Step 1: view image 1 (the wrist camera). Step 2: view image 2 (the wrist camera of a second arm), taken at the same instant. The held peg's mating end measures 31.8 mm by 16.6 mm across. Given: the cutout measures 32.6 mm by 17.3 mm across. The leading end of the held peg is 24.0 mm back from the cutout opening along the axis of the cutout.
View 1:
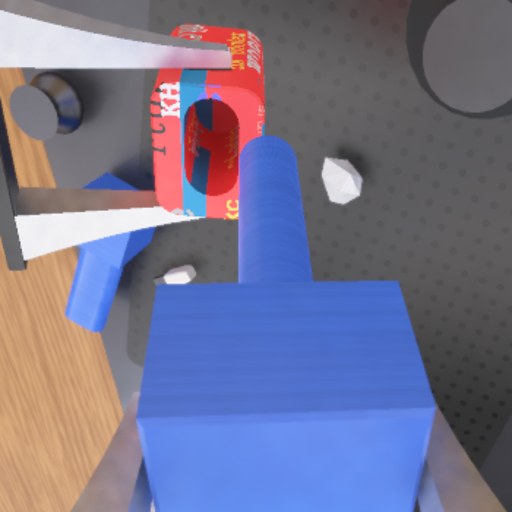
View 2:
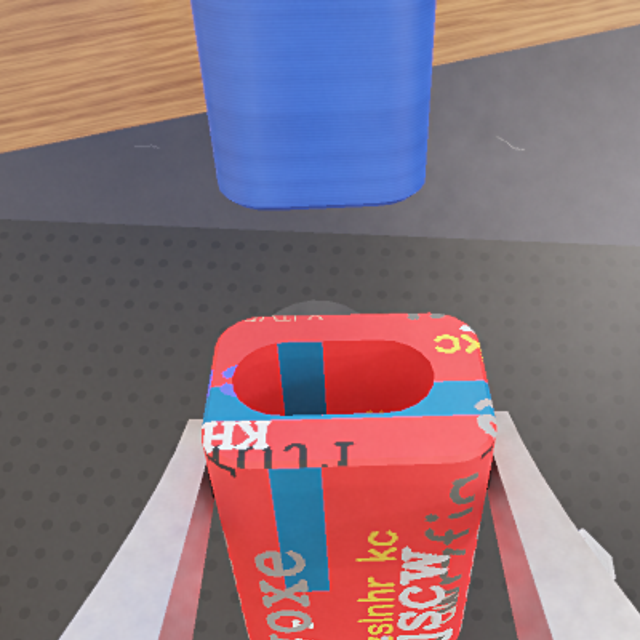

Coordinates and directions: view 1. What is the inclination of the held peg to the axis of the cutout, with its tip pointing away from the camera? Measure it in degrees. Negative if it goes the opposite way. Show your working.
Tip at [268, 185]
50 mm back along its center line: [274, 282]
If it were straight, that would be at [271, 281]
The difference has a component of 0.6 px farther from the camera
At about 3.43 px/mm, that's 0.6 / 3.43 = 0.2 mm
Its rear end leans asin(0.2 / 50) = 0° that way
Answer: 0
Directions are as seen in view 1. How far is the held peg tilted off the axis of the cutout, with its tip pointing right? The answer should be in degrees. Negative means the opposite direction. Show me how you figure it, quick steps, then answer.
Tip at [268, 185]
50 mm back along its center line: [274, 282]
If it were straight, that would be at [271, 281]
The difference has a component of 2.8 px right
At about 4.14 px/mm, that's 2.8 / 4.14 = 0.7 mm
Its rear end leans asin(0.7 / 50) = 1° that way, so its tip points left
Answer: -1
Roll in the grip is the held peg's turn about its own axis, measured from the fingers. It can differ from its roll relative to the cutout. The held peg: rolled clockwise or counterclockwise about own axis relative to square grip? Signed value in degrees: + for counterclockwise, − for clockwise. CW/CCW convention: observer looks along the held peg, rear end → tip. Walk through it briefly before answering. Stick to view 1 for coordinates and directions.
Across its tip, its midline runs from [244, 185] to [292, 185]
Square in the fingers, that would run from [244, 186] to [292, 185]
So it's rolled about 1° clockwise
Answer: -1
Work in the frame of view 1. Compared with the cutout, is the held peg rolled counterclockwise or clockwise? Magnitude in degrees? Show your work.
Across its tip, its midline runs from [244, 185] to [292, 185]
Matched to the cutout, that would run from [244, 184] to [291, 187]
So it's rolled about 4° counterclockwise
Answer: counterclockwise, 4°
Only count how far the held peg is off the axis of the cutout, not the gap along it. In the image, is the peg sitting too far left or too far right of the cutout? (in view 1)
Right
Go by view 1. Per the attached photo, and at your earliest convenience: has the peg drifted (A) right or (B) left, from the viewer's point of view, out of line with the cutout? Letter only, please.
A
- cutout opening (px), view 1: [211, 149]
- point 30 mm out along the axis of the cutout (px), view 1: [206, 193]
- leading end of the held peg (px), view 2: [322, 185]
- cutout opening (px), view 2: [333, 375]
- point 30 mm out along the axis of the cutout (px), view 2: [326, 210]
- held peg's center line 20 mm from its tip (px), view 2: [317, 49]
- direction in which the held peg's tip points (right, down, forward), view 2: [-0.02, 0.71, 0.70]
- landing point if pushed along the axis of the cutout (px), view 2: [328, 308]
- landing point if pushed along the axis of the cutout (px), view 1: [266, 151]
